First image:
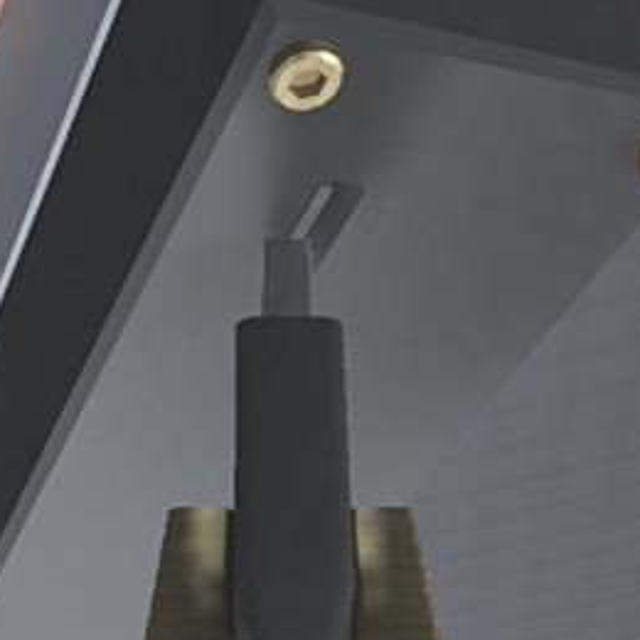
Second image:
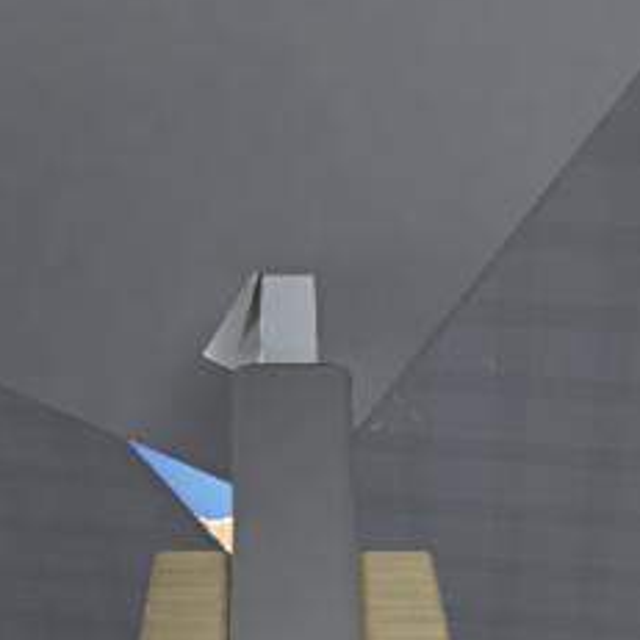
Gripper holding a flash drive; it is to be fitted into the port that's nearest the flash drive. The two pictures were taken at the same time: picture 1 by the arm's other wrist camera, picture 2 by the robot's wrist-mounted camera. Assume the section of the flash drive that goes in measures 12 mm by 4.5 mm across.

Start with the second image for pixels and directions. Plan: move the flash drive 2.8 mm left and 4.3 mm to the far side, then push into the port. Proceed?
Not yet. Tilt the flash drive's rear end 12° left, pivoting on its tip. Turn it 23° clockwise, as seen from its rear end. Then make that move, and slide it straight in.
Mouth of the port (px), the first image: (316, 230)
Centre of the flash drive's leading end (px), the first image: (285, 280)
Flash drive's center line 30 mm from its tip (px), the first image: (290, 536)
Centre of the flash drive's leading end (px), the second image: (286, 321)
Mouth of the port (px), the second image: (253, 326)
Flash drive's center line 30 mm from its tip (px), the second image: (292, 605)
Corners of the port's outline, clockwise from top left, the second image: (255, 270), (307, 295), (251, 378), (202, 355)
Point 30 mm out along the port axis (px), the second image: (183, 585)
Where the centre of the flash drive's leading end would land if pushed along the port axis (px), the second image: (291, 301)
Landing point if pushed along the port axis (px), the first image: (279, 261)
